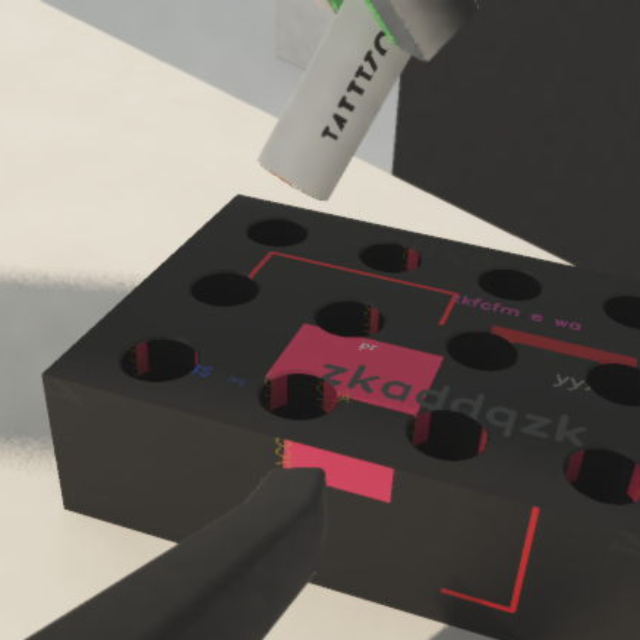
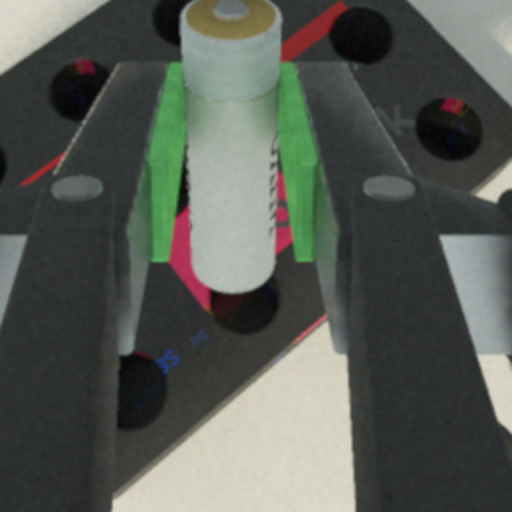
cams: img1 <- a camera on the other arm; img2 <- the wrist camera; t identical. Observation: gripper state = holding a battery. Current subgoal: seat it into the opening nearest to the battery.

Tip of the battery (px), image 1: (291, 181)
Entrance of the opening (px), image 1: (299, 393)
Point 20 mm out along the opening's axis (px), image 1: (301, 311)
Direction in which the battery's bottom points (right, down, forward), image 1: [-0.51, 0.84, 0.21]
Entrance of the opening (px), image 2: (244, 295)
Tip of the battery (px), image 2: (233, 262)
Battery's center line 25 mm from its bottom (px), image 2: (232, 151)
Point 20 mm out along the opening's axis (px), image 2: (245, 280)
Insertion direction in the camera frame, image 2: [0.00, 0.38, 0.92]
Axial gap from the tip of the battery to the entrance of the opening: 46.0 mm
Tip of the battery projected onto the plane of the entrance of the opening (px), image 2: (233, 301)
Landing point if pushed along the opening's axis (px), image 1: (287, 389)
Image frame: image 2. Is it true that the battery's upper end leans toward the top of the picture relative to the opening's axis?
Yes
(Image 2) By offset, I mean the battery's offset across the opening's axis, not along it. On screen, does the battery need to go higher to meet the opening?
Yes
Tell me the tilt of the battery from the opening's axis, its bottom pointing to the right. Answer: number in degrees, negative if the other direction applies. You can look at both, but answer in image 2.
0
